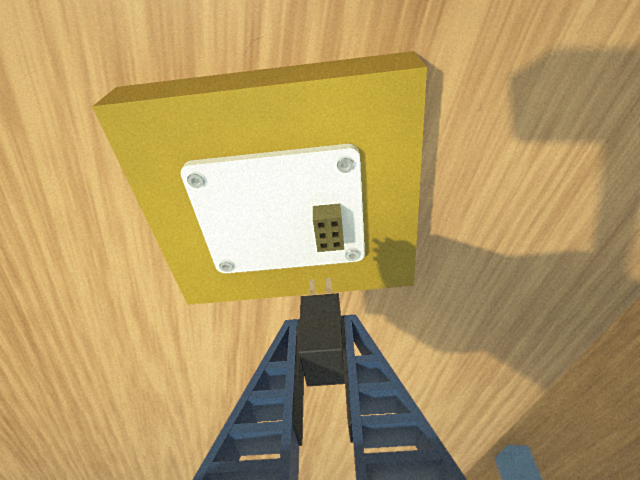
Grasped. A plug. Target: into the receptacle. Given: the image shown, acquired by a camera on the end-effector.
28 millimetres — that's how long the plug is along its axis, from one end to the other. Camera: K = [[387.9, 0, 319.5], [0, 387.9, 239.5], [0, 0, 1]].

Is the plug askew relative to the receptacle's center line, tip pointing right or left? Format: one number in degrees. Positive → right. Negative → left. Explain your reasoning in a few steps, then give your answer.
Tip at (322, 291)
20 mm back along its center line: (323, 343)
If it were straight, that would be at (323, 343)
The difference has a component of 0.2 px left
At about 3.55 px/mm, that's 0.2 / 3.55 = 0.1 mm
Its rear end leans asin(0.1 / 20) = 0° that way
=> 0
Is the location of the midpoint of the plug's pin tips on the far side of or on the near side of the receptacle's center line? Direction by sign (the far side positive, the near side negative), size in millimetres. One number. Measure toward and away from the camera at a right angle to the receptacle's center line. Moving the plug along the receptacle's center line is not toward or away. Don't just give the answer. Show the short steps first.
Tip at (322, 291), receptacle at (329, 235)
Gap along the axis ≈ 30.9 mm
Pushed straight in, it lands at (320, 233)
Its miss has a component of 2.7 px to the near side
Scale that way ≈ 2.05 px/mm
Offset = 2.7 / 2.05 = 1.3 mm
=> -1.3
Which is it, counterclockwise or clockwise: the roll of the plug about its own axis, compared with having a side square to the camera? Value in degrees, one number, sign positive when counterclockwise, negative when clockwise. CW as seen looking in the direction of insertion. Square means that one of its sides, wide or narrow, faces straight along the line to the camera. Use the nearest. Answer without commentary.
5
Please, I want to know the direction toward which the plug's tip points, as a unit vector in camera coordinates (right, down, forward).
[-0.01, -0.62, 0.78]
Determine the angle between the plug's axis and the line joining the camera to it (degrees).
46°
